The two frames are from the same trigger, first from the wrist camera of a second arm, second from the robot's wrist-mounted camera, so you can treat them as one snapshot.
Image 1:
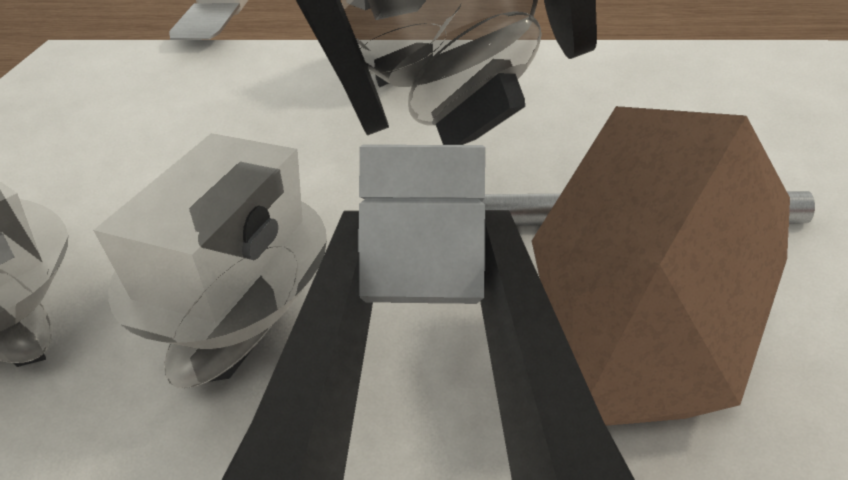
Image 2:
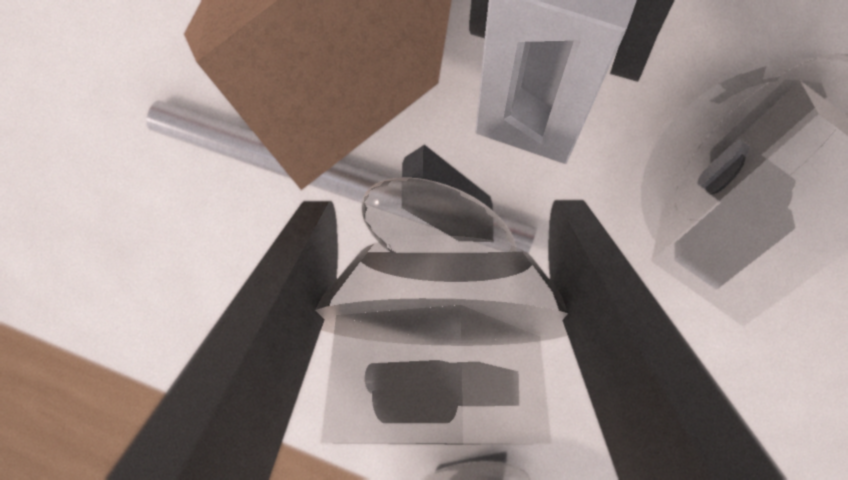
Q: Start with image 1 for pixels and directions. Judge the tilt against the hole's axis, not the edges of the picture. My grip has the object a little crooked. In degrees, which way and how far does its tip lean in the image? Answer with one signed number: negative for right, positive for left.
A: -21°

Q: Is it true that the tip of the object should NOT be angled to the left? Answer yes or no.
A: no

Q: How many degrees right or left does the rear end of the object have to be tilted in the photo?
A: 21° right.

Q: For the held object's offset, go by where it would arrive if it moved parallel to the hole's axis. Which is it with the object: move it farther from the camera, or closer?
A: Move it closer to the camera, 24.0 mm.

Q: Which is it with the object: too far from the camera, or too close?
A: Too far from the camera, 24.0 mm.

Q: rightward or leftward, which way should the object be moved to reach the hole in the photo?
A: leftward

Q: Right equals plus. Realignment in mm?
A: -11.6 mm
